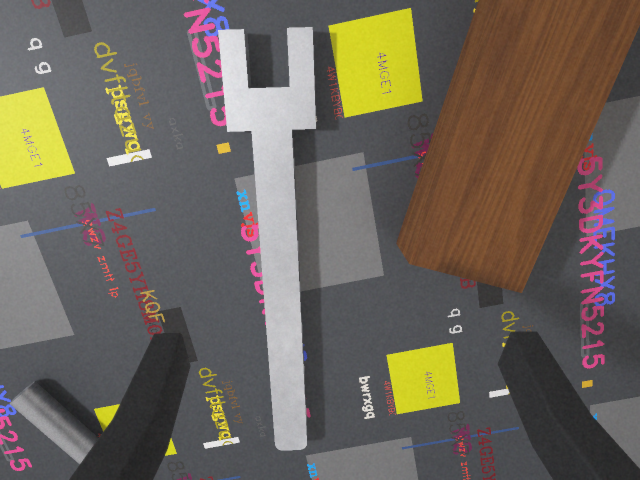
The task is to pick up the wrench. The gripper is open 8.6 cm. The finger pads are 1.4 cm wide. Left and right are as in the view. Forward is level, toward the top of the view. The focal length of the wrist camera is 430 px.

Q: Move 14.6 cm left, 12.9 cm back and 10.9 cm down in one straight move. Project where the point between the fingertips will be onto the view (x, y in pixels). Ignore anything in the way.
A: [81, 446]

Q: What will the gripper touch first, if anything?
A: Nothing
